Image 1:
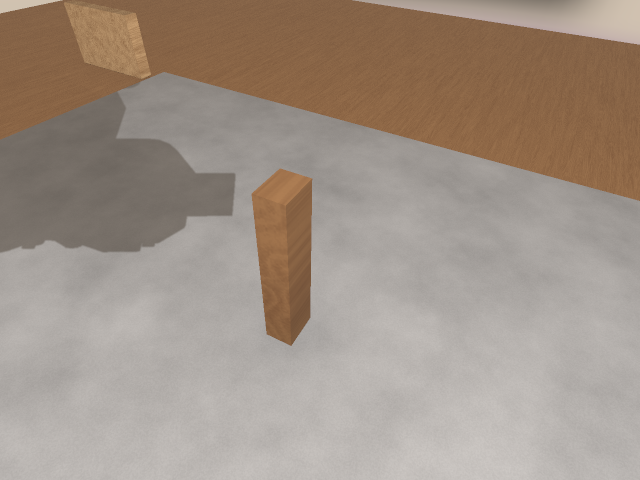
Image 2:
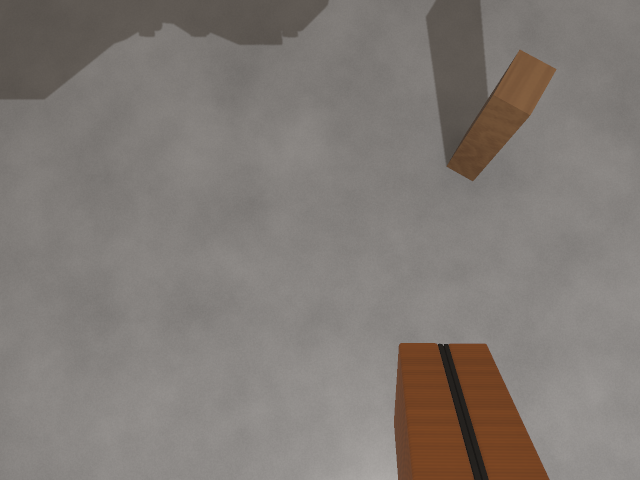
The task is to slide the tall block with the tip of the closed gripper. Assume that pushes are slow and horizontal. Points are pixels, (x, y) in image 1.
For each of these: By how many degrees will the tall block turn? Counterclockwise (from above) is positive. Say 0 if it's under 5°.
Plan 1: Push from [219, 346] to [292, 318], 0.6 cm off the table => 0
